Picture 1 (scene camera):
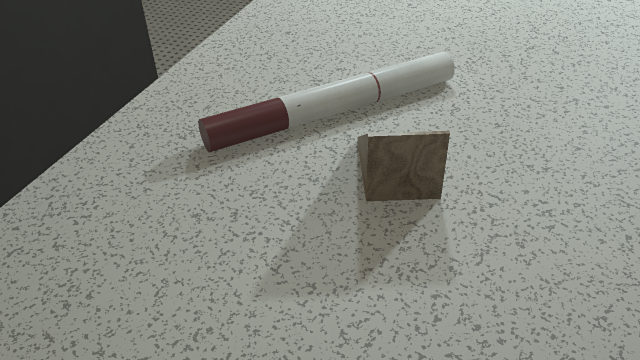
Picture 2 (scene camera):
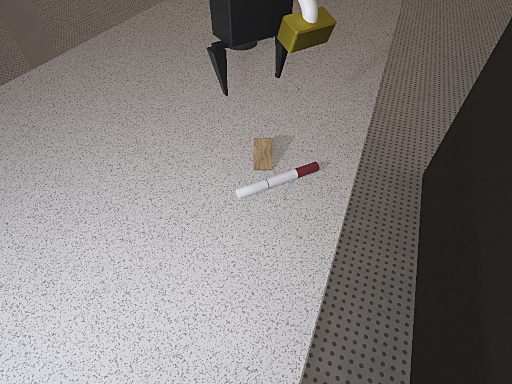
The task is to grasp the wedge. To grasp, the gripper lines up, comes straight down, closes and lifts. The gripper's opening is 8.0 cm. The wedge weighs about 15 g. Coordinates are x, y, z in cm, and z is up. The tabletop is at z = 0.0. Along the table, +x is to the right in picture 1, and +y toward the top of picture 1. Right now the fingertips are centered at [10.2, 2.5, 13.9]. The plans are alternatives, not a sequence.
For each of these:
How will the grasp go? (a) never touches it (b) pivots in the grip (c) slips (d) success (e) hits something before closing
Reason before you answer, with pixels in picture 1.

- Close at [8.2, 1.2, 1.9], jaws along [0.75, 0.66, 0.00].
Open fingertips: [319, 187] and [452, 112]
Their height above the table: 1.9 cm
Way in: clear.
The fingers overlap it by 1.4 cm from their tips.
They meet a corner or a slope.
That's too steep for friction to hold.
Answer: c

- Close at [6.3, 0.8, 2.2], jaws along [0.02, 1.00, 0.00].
Open fingertips: [347, 211] and [345, 98]
Their height above the table: 2.2 cm
Way in: clear.
Between the pads: nothing. They close 0.4 cm to the side of it.
Answer: a

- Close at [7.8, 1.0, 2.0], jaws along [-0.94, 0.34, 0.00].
Open fingertips: [292, 131] and [482, 165]
Their height above the table: 2.0 cm
Way in: clear.
The fingers overlap it by 1.3 cm from their tips.
Width at the pads: 3.4 cm
Once gripped, the pads press on it about 10° from head-on.
Weight: about 15 g
Center of mass: [399, 155], 1.0 cm horizontally from the middle of where it's gripped
The pads can hold that.
Answer: d
